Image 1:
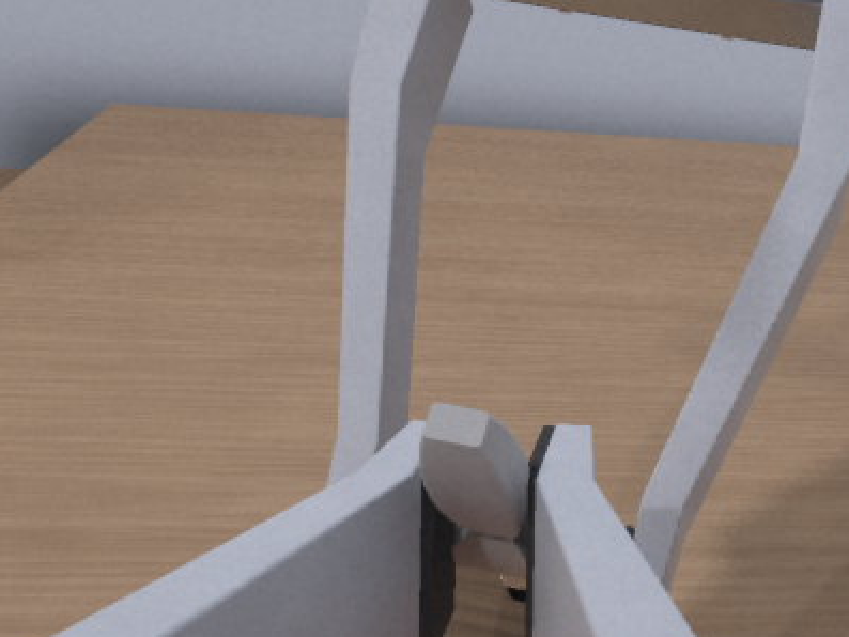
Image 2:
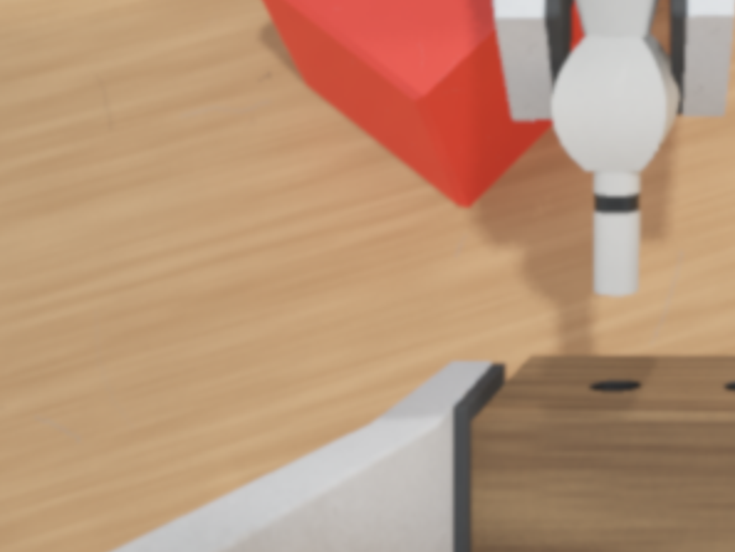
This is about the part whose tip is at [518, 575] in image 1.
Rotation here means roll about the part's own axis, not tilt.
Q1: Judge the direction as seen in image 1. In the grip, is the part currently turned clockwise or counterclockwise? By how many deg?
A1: 9° clockwise
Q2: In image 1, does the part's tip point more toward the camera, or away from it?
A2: Away
